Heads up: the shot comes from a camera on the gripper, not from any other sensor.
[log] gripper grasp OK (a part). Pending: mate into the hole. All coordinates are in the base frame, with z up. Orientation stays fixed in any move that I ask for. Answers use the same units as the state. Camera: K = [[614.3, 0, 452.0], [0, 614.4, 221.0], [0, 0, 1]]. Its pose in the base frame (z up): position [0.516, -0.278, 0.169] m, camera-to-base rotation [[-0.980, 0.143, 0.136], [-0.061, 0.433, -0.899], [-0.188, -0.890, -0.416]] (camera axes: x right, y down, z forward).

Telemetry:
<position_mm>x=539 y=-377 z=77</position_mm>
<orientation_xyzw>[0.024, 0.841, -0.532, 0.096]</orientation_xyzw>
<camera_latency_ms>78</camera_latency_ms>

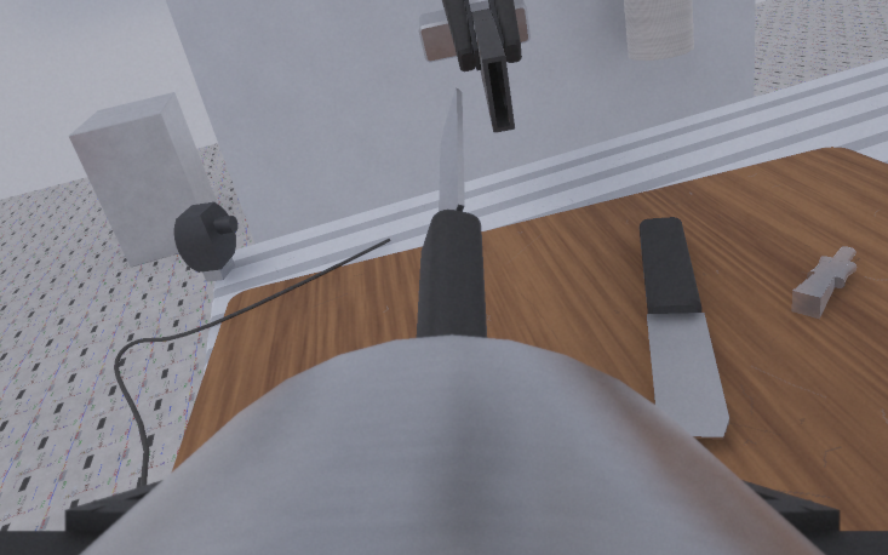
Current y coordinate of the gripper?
-377 mm
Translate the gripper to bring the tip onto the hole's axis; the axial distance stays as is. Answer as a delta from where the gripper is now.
x=-18 y=-1 z=0
